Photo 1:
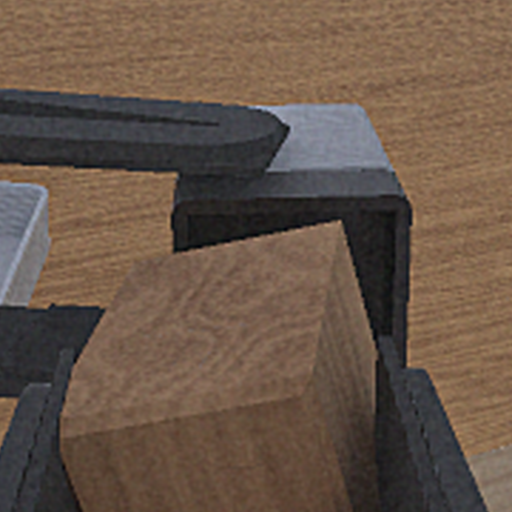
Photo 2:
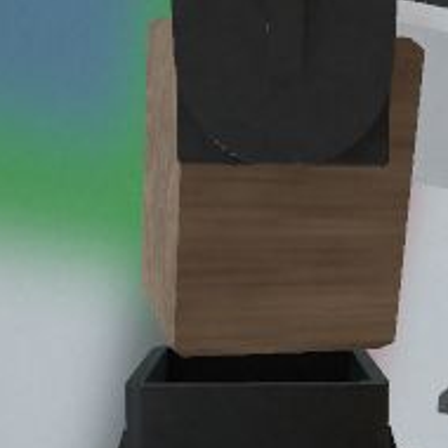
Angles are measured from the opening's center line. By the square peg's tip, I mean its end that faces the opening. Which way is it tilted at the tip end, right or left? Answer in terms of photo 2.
left

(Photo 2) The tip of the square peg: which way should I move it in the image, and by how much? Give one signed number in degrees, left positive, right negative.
-3°

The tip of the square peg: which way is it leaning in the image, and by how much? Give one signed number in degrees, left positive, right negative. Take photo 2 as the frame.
3°

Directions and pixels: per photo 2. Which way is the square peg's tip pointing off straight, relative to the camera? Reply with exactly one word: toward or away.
away

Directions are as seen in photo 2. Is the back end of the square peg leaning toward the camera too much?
Yes

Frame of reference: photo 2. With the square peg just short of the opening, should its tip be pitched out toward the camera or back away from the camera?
Out toward the camera

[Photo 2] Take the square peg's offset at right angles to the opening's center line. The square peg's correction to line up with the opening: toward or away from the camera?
Away

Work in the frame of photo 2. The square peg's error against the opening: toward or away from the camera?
Toward

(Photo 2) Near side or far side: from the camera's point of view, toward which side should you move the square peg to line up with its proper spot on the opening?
Far side
